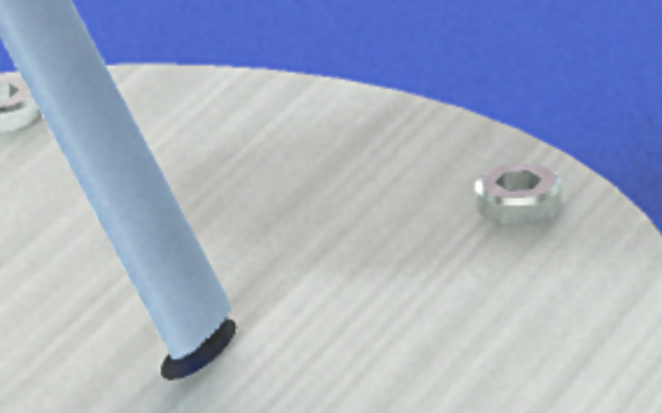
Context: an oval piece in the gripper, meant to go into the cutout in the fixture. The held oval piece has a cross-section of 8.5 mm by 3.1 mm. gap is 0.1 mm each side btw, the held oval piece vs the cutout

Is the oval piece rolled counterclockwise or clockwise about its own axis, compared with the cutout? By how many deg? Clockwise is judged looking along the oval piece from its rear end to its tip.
Counterclockwise, 6.5°
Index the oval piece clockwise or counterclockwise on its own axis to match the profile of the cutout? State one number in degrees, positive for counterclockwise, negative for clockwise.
-6.5
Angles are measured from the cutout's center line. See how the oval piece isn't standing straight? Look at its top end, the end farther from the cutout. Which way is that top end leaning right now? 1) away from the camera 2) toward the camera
1
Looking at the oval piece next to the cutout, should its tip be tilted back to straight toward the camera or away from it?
Its tip should be tilted back away from the camera.
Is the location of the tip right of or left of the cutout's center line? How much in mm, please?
Right, 0.4 mm
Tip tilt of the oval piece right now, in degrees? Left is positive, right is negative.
-22.9°
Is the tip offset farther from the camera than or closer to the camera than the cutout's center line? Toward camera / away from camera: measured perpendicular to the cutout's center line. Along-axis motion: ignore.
Farther
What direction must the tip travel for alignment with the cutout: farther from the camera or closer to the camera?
Closer
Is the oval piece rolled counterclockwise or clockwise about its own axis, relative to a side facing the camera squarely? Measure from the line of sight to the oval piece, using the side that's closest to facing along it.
Clockwise
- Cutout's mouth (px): (198, 348)
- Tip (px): (203, 332)
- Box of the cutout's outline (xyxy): [160, 318, 236, 379]
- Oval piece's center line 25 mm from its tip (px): (33, 12)
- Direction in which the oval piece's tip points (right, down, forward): [0.42, 0.88, 0.22]
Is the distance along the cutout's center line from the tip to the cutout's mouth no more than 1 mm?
Yes
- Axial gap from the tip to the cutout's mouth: 0.8 mm
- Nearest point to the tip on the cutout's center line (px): (197, 338)
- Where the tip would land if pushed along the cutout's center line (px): (203, 342)
